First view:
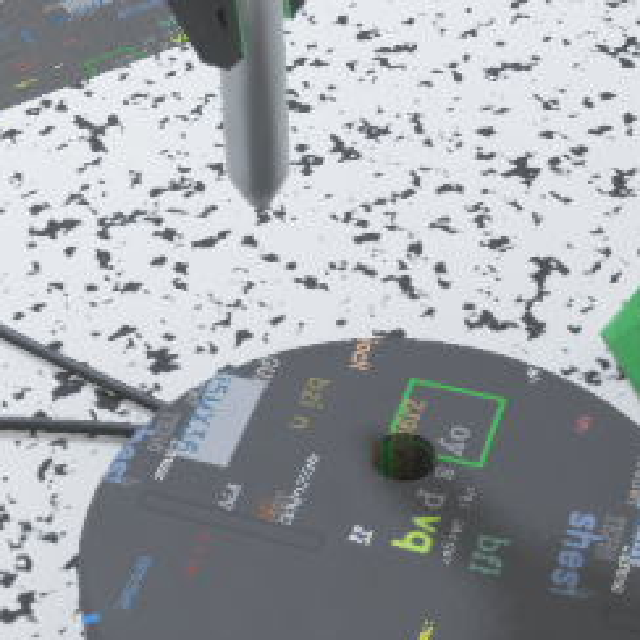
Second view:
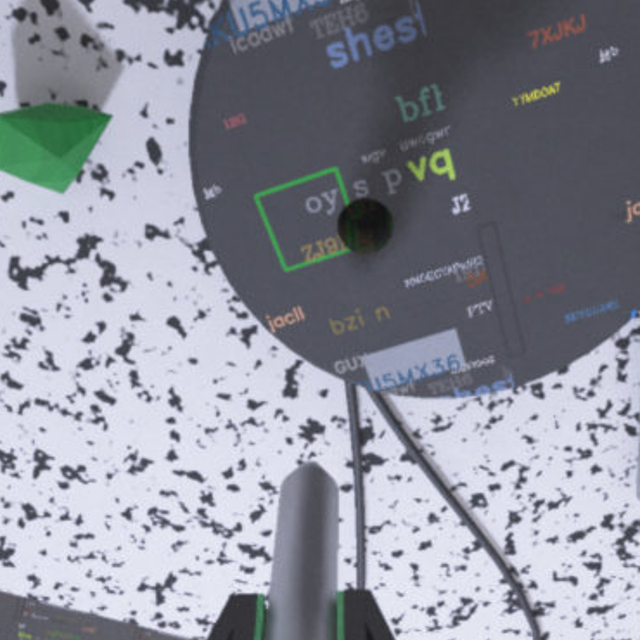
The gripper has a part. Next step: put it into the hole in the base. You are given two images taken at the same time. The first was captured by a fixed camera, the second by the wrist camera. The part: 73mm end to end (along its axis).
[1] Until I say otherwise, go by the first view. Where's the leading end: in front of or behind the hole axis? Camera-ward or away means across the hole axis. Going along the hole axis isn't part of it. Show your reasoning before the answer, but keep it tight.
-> The first view: leading end at (259,199), hole at (403,456)
The second view: leading end at (310,470), hole at (365,226)
Let g be the gap along the axis, d the offset away from the first view's camera, and s the offset to the right in the first view
s ≈ -23.9 mm
In the first view it looks 44.9 mm out along the axis: 0.7 g + 0.72 d + 0.03 s = 44.9
In the second view it looks -15.1 mm across the axis (right is positive): -0.85 d - 0.52 s = -15.1
Solving: g = 31.9 mm, d = 32.4 mm
Answer: behind
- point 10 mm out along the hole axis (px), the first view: (403,415)
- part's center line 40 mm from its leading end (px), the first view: (249,16)
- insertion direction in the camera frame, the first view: [0.12, 0.81, 0.57]
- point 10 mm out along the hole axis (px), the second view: (366,244)
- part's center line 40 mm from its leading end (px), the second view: (302,621)
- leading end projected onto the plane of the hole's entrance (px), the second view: (314,387)
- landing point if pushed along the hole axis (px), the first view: (266,332)

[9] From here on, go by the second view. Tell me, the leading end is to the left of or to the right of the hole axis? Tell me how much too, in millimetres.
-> left, 11.3 mm

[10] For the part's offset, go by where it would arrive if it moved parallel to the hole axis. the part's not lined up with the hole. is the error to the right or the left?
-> to the left

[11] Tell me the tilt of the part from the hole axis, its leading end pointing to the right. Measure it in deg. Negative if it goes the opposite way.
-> 0
